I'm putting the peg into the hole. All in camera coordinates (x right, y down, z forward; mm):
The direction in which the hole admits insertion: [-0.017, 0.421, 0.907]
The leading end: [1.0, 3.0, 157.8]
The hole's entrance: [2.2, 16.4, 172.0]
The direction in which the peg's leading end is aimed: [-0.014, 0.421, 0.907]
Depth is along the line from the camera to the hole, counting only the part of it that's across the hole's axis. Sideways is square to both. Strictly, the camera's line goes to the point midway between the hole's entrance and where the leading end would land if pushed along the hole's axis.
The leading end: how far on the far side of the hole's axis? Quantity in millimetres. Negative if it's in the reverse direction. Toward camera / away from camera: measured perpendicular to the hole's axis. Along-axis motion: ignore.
6.0
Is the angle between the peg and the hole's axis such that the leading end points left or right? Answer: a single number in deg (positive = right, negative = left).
0
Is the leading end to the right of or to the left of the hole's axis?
Left
